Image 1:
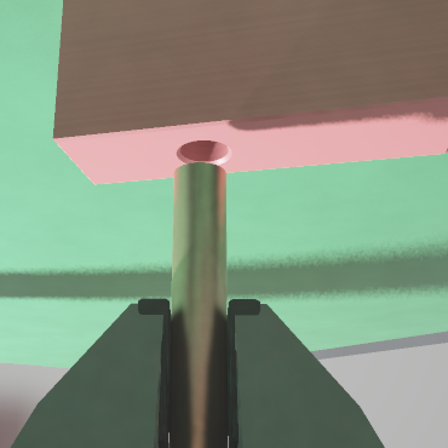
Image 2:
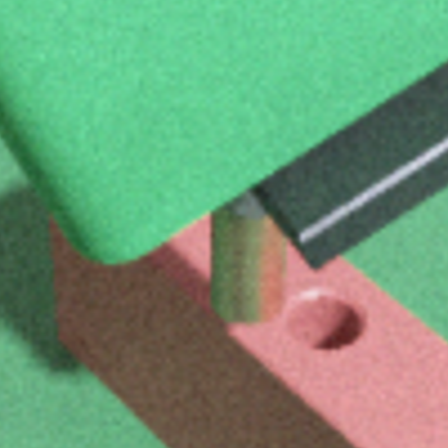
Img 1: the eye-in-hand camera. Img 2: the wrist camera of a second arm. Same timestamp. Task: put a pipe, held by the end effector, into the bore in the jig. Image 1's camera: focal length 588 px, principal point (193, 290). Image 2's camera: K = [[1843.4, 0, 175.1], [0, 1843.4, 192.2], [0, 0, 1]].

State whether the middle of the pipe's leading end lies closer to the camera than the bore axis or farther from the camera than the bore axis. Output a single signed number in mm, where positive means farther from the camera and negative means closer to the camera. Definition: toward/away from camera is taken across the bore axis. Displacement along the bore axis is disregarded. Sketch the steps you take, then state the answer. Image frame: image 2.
Image 2: tip at (247, 298), bore at (324, 319)
Image 1: tip at (199, 174), bore at (204, 154)
Let g be the gap along the axis, d the offset away from image 2's camera, and s the offset to the right in image 2
s ≈ -11.8 mm
In image 2 it looks 2.2 mm out along the axis: 0.69 g + 0.72 d + 0.02 s = 2.2
In image 1 it looks -0.9 mm across the axis (right is positive): 0.85 d - 0.52 s = -0.9
Solving: g = 12.2 mm, d = -8.3 mm
So: -8.3
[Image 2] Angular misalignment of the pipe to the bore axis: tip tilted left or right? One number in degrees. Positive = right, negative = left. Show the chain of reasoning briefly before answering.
Tip at (247, 298)
10 mm back along its center line: (248, 250)
If it were straight, that would be at (248, 250)
The difference has a component of 0.0 px right
At about 6.93 px/mm, that's 0.0 / 6.93 = 0.0 mm
Its rear end leans asin(0.0 / 10) = 0° that way
So: 0
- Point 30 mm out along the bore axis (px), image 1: (203, 275)
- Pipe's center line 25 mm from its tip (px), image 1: (199, 290)
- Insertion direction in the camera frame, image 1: [0.01, -0.97, 0.25]
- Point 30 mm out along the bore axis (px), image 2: (334, 175)
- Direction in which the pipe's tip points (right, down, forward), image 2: [0.01, 0.74, 0.68]
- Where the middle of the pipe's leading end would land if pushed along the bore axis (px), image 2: (245, 354)
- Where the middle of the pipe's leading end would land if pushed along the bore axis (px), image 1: (200, 122)
